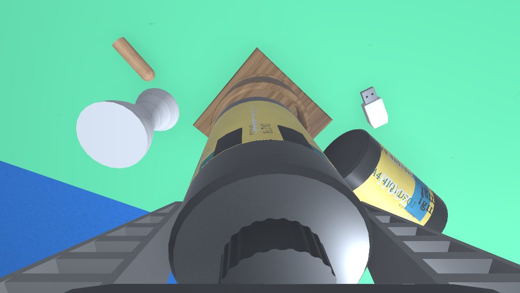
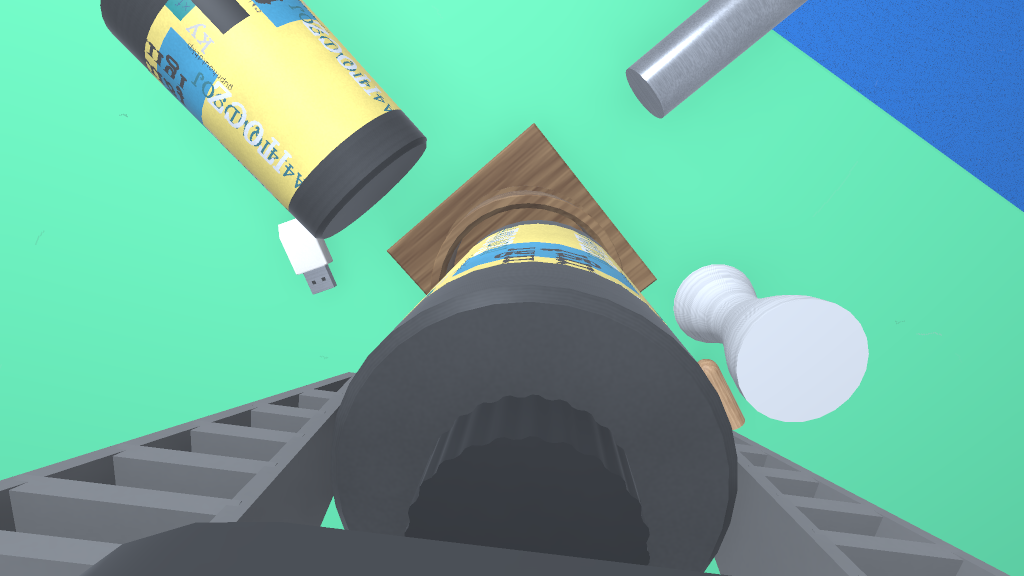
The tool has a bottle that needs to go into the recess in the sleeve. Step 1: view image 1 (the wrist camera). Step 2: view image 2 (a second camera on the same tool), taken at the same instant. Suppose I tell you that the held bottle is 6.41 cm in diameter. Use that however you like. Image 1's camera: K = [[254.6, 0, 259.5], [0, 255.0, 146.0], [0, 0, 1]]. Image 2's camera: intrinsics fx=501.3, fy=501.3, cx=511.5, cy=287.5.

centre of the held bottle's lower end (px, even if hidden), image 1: [256, 141]
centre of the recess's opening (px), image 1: [260, 133]
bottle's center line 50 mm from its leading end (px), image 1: [261, 173]
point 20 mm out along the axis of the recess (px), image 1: [260, 142]
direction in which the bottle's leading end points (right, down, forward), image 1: [-0.06, -0.35, 0.93]
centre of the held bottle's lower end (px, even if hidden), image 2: [537, 307]
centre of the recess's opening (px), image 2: [527, 293]
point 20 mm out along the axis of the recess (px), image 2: [529, 306]
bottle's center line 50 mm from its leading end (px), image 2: [534, 355]
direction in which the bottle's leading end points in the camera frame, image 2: [0.06, -0.22, 0.97]
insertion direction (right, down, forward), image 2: [0.00, -0.23, 0.97]
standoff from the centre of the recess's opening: 18.8 mm
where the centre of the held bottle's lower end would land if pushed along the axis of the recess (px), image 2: [534, 294]
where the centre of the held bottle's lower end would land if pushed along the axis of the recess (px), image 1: [257, 133]
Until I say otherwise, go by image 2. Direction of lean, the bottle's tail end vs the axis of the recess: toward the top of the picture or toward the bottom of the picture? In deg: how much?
up, 0.6°
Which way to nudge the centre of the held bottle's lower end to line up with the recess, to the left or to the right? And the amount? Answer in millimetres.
left, 2.8 mm
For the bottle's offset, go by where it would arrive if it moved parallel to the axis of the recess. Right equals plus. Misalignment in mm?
2.8 mm
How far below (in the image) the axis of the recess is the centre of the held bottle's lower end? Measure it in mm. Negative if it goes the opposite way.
+0.5
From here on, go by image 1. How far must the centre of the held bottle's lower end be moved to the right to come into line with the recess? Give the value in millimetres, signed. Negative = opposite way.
+2.9
